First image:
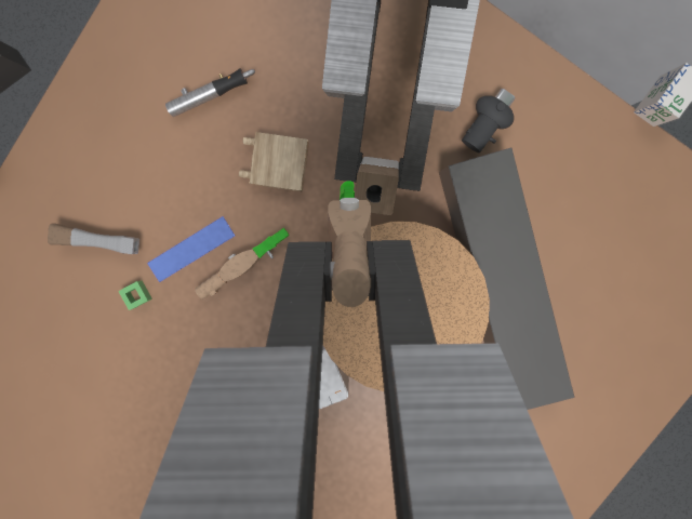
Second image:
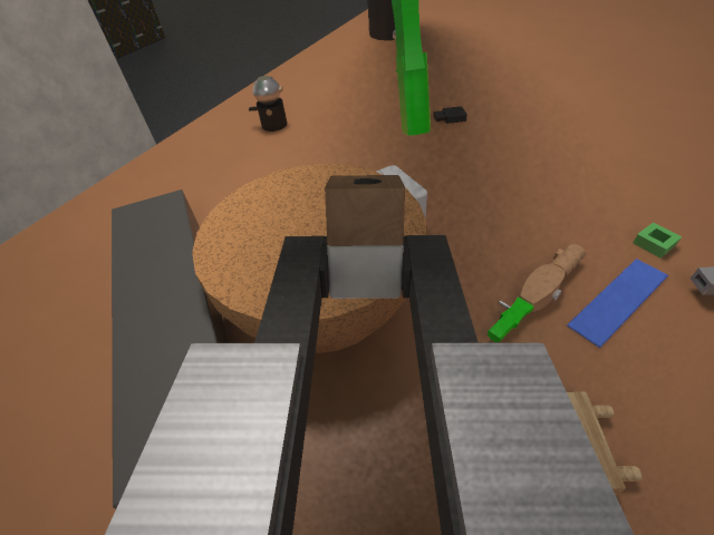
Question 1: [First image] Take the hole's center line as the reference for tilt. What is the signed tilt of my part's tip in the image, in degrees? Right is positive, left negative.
-6.4°

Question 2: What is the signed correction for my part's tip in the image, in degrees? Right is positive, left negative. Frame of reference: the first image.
6.4°

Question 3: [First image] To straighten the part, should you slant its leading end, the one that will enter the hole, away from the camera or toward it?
toward

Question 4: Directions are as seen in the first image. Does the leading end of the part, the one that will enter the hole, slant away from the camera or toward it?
away

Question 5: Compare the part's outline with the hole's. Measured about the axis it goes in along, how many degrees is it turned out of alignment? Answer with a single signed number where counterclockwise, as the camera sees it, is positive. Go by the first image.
+7.2 degrees

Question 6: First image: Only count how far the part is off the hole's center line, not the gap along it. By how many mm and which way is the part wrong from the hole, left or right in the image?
12.5 mm left

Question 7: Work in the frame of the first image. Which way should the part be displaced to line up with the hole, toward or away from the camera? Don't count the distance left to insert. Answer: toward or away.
away

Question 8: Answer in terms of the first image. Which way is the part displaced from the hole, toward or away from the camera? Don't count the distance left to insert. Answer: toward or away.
toward

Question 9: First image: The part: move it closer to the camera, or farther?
Farther
